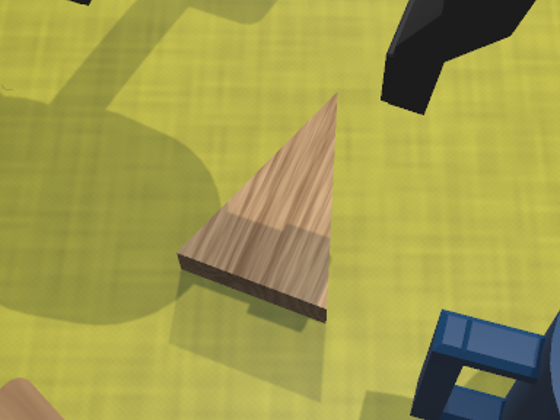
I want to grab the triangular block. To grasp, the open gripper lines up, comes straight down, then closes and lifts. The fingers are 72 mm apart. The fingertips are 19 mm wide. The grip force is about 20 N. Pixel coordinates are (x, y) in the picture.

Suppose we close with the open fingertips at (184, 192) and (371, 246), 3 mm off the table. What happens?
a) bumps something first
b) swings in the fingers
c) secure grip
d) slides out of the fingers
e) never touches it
c
